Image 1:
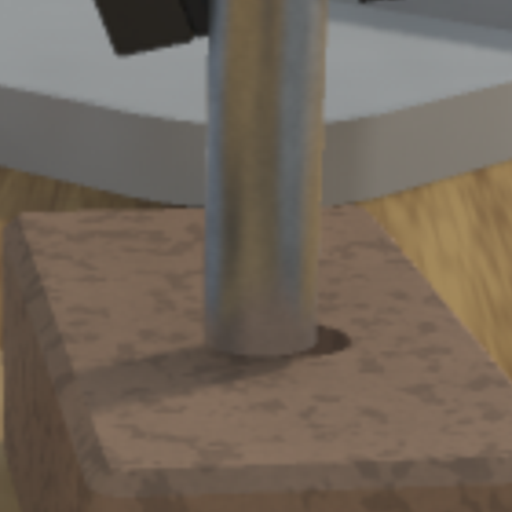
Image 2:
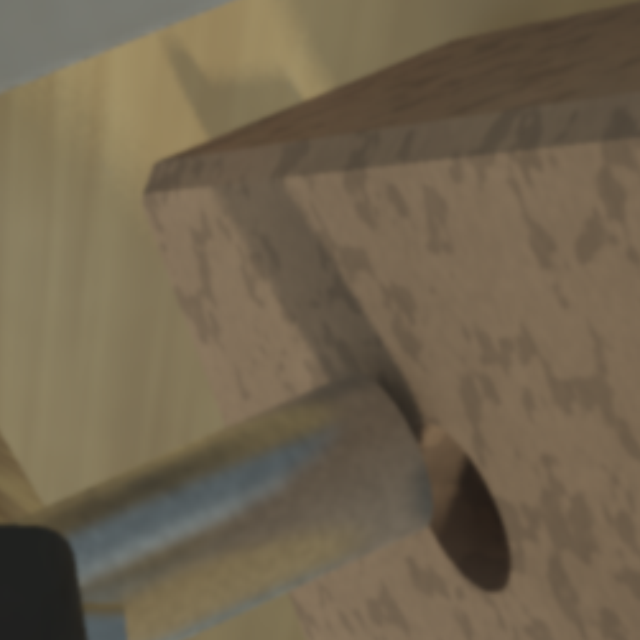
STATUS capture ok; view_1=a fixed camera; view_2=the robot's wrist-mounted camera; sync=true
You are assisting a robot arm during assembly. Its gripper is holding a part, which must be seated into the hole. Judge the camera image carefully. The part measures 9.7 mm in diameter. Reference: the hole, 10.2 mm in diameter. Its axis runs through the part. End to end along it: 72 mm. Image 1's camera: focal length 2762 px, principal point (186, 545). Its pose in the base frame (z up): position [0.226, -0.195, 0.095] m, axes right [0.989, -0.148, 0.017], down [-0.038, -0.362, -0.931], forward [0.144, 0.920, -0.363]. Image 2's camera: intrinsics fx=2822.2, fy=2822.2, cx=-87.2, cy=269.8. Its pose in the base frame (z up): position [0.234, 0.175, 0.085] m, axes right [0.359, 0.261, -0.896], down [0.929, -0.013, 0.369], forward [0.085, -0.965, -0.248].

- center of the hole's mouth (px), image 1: (293, 339)
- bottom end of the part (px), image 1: (258, 339)
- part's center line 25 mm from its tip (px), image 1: (267, 46)
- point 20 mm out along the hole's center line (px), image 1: (300, 112)
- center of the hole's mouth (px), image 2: (458, 507)
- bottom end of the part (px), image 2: (384, 451)
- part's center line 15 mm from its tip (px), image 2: (152, 556)
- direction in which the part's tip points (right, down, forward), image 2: [0.90, -0.37, 0.25]
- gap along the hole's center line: 1.3 mm
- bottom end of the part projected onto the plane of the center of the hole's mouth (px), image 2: (404, 442)
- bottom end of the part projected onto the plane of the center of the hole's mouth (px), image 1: (258, 354)
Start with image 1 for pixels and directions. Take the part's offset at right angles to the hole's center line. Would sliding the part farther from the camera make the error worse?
No
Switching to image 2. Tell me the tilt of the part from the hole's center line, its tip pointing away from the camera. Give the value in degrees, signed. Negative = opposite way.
0
